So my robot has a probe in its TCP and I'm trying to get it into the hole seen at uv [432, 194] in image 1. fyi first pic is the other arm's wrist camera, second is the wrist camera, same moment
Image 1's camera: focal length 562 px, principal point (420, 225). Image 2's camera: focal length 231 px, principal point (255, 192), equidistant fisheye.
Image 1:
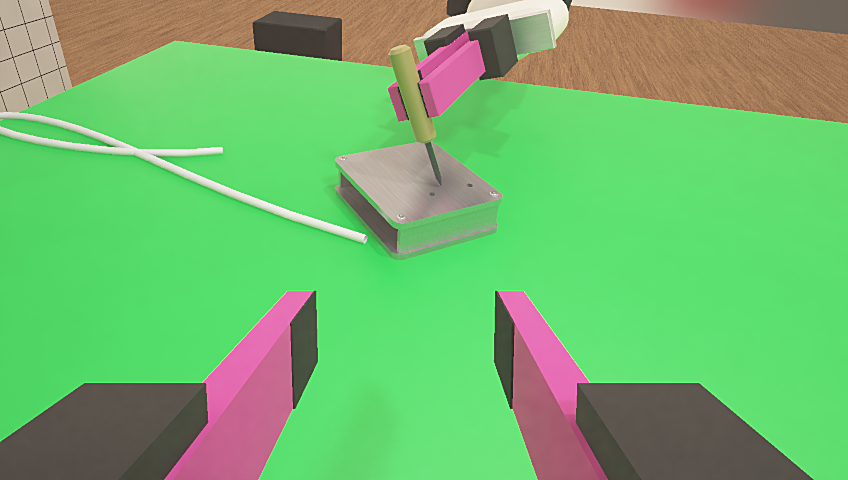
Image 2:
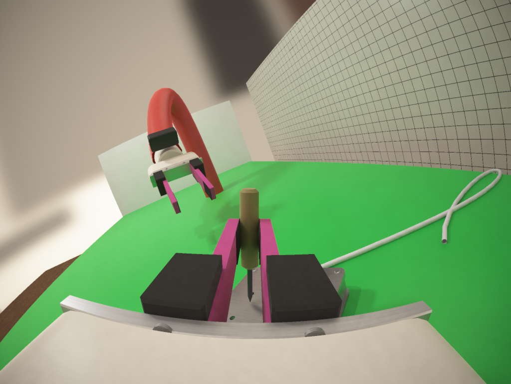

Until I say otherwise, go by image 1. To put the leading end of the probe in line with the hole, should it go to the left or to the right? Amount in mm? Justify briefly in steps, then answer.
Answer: Tip at (441, 185), hole at (432, 194)
Gap along the axis ≈ 1.2 mm
Pushed straight in, it lands at (440, 187)
Its miss has a component of 8.1 px to the right
Scale that way ≈ 1.67 px/mm
Offset = 8.1 / 1.67 = 4.9 mm
Answer: 4.9 mm left

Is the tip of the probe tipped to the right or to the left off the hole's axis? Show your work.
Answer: Tip at (441, 185)
50 mm back along its center line: (417, 108)
If it were straight, that would be at (448, 106)
The difference has a component of 31.7 px to the left
At about 1.78 px/mm, that's 31.7 / 1.78 = 17.8 mm
Its top leans asin(17.8 / 50) = 21° that way, so its tip points to the right
Answer: right

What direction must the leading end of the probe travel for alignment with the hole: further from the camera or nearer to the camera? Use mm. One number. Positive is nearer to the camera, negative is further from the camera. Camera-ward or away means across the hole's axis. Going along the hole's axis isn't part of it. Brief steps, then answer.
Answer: Image 1: tip at (441, 185), hole at (432, 194)
Image 2: tip at (250, 301), hole at (251, 293)
Let g be the gap along the axis, d the offset away from image 1's camera, and s the offset to the right in image 1
s ≈ 4.8 mm
In image 1 it looks 5.8 mm out along the axis: 0.87 g + 0.49 d = 5.8
In image 2 it looks -5.0 mm out along the axis: 0.81 g - 0.58 d - 0.07 s = -5.0
Solving: g = 1.2 mm, d = 9.7 mm
Answer: 9.7

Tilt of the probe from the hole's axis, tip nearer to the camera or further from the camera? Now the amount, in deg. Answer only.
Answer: 3 degrees nearer
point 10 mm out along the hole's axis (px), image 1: (433, 179)
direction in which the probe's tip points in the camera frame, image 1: [0.29, 0.84, 0.46]
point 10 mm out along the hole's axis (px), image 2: (247, 284)
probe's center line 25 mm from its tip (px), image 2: (249, 273)
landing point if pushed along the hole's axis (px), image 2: (250, 302)

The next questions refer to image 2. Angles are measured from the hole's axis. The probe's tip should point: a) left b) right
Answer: b

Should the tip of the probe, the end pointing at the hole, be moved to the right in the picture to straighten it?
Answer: Yes
